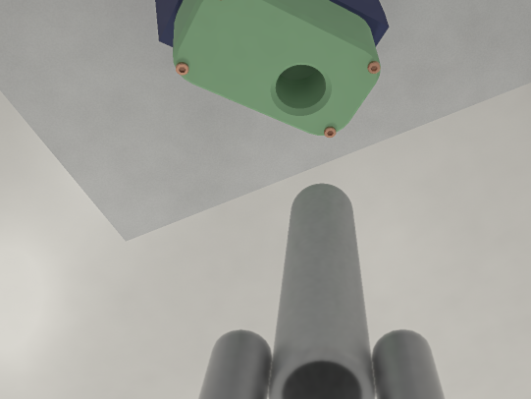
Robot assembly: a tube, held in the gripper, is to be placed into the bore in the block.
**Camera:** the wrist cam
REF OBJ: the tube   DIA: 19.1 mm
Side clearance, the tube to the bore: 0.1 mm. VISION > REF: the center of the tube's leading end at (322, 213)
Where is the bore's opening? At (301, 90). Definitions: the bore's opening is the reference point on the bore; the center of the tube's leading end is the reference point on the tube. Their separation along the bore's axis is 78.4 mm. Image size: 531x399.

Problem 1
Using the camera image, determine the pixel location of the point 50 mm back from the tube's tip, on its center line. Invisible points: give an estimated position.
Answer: (322, 273)

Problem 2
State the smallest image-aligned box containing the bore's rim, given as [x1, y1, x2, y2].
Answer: [275, 67, 326, 111]

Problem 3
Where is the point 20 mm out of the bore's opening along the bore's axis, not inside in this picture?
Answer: (305, 120)

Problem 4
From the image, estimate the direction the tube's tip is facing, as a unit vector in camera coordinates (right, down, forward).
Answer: [-0.02, -0.37, 0.93]

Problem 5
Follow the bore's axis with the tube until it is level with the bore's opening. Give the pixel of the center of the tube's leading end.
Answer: (300, 75)

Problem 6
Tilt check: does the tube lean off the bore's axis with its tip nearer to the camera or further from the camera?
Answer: further

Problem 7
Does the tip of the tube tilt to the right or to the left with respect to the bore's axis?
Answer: right

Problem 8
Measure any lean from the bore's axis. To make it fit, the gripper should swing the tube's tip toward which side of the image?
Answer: Left

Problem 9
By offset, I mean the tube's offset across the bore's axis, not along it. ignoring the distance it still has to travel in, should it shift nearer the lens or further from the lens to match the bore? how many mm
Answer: further from the lens, 6 mm
